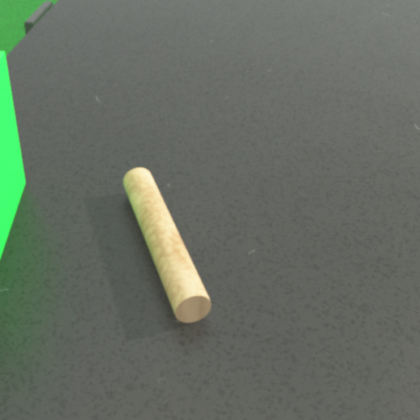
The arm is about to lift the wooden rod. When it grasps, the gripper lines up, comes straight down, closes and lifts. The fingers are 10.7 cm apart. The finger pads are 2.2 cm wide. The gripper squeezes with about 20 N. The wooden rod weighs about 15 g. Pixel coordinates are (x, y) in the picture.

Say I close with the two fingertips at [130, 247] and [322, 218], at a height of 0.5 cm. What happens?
It's held firmly, and lifts cleanly.
